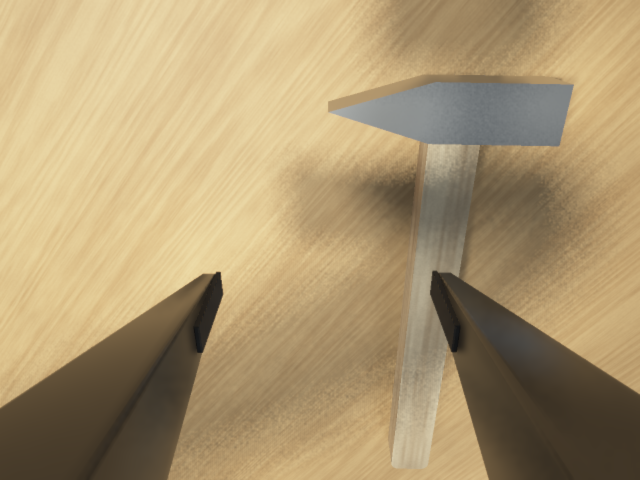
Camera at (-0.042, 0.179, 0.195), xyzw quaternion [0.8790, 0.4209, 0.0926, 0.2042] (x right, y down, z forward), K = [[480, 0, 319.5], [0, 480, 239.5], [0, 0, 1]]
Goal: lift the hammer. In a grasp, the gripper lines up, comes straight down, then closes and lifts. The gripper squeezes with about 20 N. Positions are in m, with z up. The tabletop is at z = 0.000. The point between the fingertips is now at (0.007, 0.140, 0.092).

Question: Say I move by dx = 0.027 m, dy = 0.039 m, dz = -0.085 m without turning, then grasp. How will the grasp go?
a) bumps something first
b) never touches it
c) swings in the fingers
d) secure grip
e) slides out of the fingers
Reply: d

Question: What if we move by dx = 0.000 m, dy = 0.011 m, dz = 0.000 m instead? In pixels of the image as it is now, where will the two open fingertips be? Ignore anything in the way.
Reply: (255, 258) and (469, 257)

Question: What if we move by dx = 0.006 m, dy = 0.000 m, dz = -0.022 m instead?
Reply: (251, 259) and (428, 258)
